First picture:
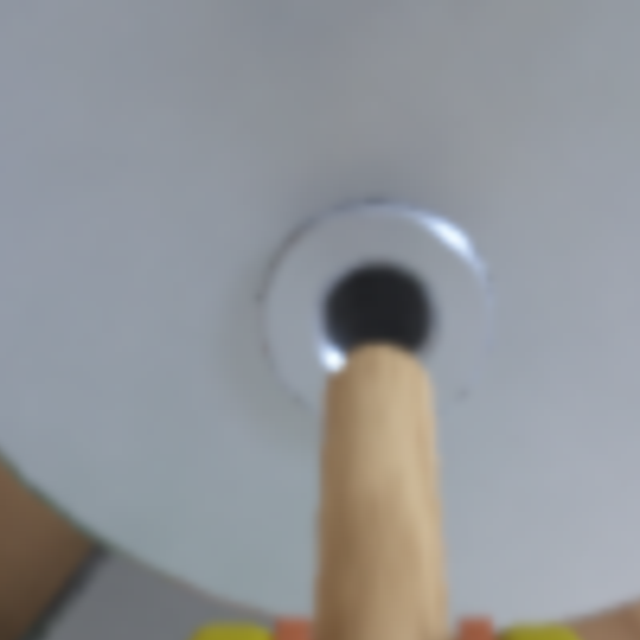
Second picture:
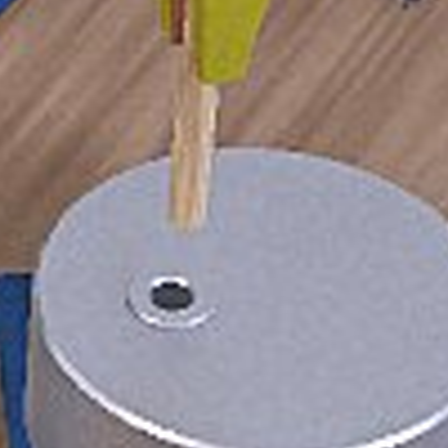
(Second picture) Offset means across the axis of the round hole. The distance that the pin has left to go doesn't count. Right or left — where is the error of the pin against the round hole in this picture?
Right
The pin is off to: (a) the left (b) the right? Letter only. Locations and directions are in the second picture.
b
